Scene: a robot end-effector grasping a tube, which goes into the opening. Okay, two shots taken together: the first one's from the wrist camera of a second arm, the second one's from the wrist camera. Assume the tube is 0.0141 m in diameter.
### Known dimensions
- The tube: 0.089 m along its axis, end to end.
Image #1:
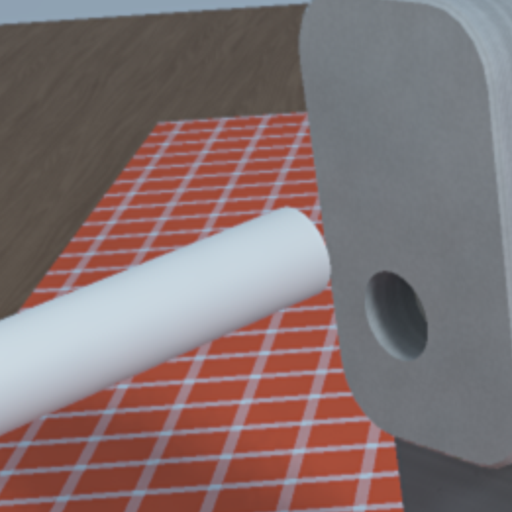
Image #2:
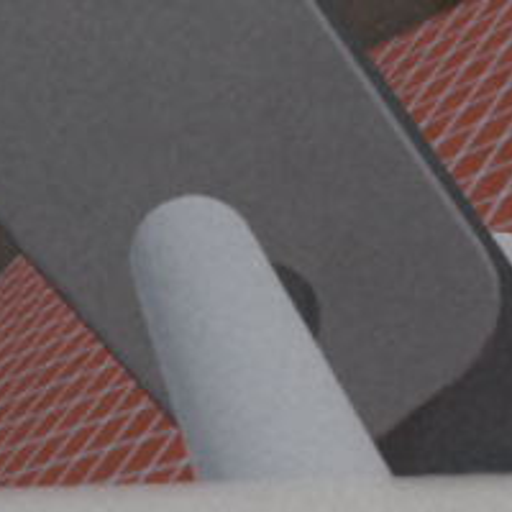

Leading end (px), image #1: (299, 251)
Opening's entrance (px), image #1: (395, 316)
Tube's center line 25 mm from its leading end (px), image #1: (167, 307)
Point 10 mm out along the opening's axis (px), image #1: (349, 334)
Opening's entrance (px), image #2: (260, 321)
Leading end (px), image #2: (193, 259)
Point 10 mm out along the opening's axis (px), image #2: (271, 345)
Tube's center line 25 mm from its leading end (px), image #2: (227, 337)
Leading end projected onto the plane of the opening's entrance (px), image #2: (180, 222)
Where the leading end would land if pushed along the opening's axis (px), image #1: (384, 222)
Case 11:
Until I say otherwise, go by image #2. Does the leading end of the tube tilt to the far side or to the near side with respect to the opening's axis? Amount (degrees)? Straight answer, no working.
3° to the near side
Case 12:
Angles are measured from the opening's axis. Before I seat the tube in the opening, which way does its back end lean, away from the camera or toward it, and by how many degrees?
Away from the camera, by 3 degrees.
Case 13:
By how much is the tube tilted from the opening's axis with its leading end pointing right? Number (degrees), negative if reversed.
-1
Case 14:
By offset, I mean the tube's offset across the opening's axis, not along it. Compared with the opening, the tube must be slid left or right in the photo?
Right
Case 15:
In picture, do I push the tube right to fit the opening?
Yes
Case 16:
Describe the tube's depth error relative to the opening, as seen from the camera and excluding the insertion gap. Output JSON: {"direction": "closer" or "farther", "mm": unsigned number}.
{"direction": "closer", "mm": 15}
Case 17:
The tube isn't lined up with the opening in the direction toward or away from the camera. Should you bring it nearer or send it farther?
Farther
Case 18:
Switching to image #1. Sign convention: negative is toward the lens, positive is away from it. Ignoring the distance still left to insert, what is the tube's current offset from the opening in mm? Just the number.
-6
